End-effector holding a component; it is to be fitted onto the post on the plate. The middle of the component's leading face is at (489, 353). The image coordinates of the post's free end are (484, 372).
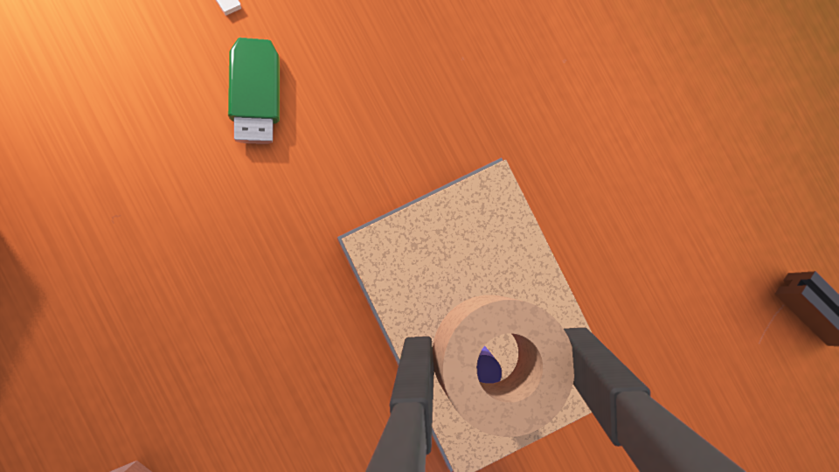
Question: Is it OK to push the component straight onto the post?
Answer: No. Swing the component's back end 6 degrees left, pivoting on its leading end. Move the component 5.1 mm toward the bottom of the picture. Then push it straight on.
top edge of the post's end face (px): (484, 354)
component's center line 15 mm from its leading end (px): (507, 365)
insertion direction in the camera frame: [-0.02, 0.04, 1.00]
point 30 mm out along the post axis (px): (507, 410)
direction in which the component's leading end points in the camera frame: [-0.11, 0.06, 0.99]
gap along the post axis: 1.5 mm
